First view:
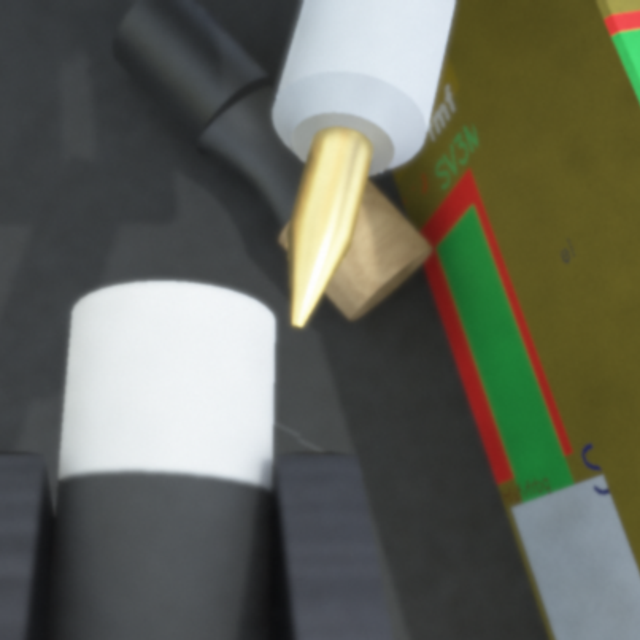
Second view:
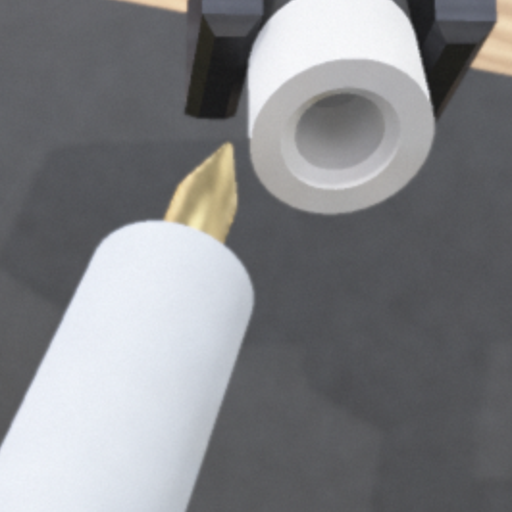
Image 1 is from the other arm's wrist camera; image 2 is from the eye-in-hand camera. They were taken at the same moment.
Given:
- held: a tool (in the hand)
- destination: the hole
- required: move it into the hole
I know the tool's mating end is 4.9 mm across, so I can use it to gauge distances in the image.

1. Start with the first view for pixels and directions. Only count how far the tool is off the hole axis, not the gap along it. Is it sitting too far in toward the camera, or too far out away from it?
Too far out away from it

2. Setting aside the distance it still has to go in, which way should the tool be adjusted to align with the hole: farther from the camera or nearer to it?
Nearer

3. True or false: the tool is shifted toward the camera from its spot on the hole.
False

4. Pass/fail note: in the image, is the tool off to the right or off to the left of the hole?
Off to the right

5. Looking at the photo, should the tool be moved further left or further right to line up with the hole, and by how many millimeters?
Further left, 8.8 mm

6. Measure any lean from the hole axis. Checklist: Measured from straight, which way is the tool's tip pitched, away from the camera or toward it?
The tip is pitched 4.4° toward the camera.

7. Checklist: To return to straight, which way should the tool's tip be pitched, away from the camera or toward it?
The tip should be pitched 4.4° away from the camera.

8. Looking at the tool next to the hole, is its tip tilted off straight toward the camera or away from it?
Its tip is tilted off toward the camera.

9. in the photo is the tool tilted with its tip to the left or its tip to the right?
left
